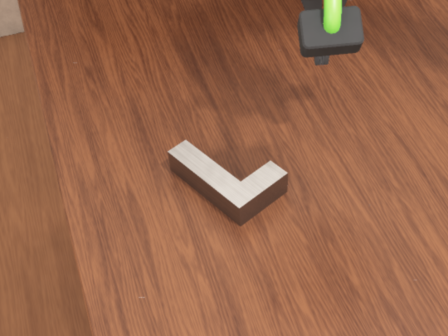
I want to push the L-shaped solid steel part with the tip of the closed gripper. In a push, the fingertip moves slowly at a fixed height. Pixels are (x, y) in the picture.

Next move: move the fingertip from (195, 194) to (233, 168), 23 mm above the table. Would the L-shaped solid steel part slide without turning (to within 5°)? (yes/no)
no
